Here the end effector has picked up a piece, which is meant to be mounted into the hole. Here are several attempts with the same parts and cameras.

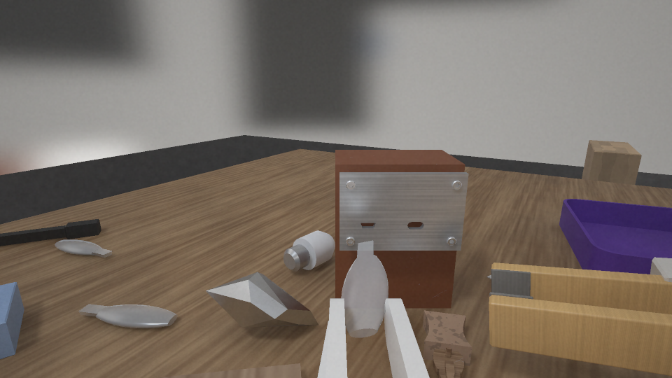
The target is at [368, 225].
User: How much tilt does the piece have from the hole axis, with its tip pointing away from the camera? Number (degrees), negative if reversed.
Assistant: -5
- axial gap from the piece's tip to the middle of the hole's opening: 0.0209 m

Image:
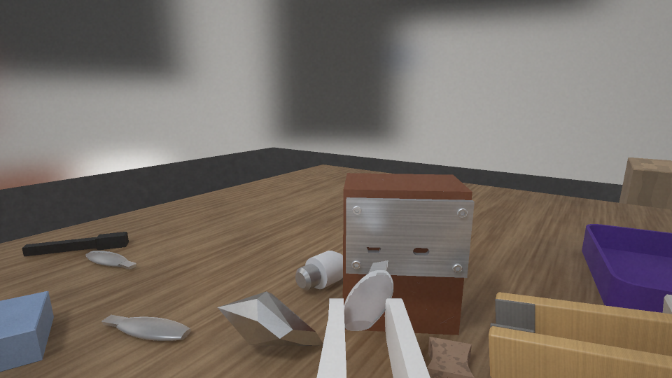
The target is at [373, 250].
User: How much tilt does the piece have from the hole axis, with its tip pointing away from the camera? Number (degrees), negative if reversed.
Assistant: 6
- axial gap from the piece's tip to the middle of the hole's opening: 0.0220 m

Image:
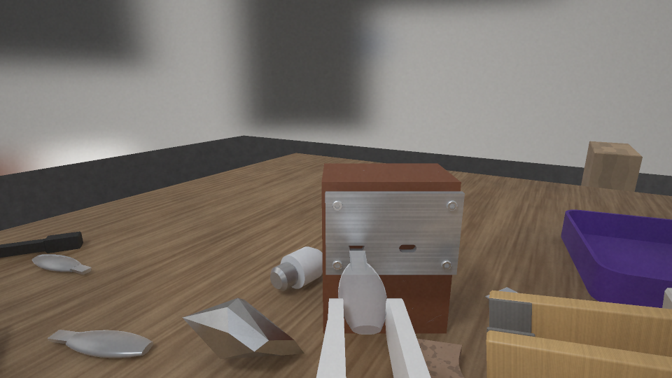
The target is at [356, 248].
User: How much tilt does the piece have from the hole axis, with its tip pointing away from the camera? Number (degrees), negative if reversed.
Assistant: 0
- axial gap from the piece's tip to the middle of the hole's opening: 0.0049 m

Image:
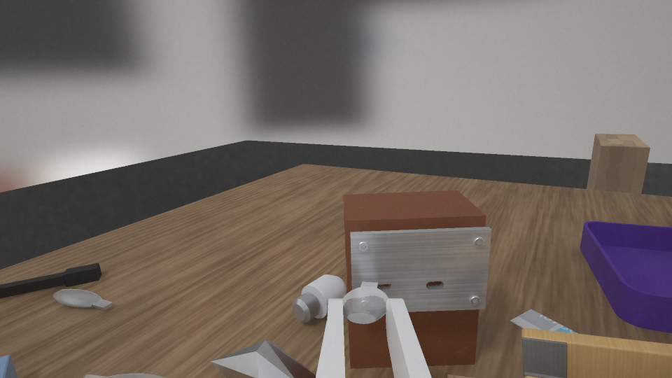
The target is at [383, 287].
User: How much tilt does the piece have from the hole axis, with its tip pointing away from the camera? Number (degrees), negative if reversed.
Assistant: 21
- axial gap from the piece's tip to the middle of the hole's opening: 0.0015 m

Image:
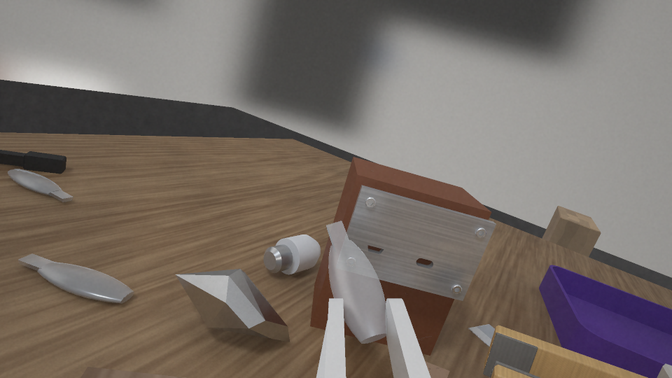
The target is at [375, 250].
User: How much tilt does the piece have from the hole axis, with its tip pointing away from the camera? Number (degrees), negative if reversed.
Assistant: -23
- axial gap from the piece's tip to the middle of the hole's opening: 0.0043 m

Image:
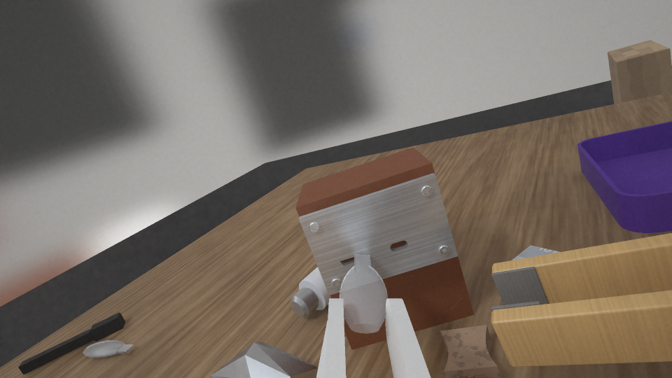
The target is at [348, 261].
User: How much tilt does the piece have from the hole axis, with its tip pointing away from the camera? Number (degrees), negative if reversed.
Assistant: 3
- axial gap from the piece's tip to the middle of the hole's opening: 0.0004 m

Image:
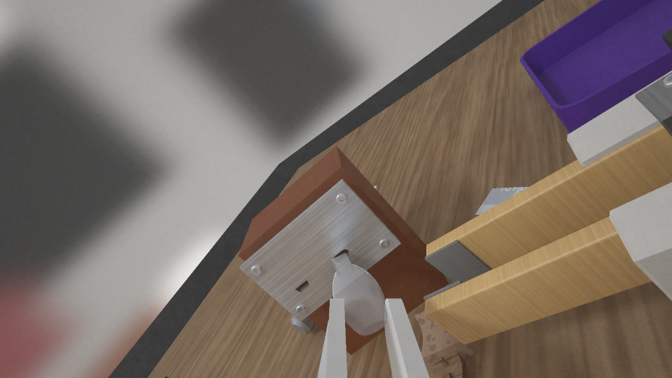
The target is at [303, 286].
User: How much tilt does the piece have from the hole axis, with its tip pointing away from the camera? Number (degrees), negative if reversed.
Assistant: 6
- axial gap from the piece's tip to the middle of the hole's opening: 0.0010 m

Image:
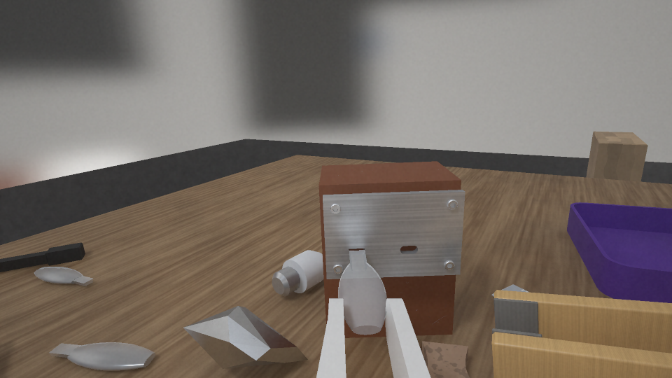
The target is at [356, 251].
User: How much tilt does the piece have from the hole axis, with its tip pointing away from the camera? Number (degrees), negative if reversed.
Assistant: 0
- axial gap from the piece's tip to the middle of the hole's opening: 0.0016 m
